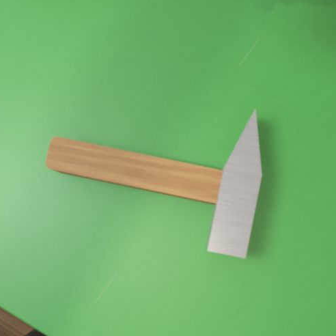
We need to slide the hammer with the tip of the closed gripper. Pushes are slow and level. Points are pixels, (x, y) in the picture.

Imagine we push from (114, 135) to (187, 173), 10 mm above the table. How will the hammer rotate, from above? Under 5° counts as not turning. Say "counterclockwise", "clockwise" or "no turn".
counterclockwise
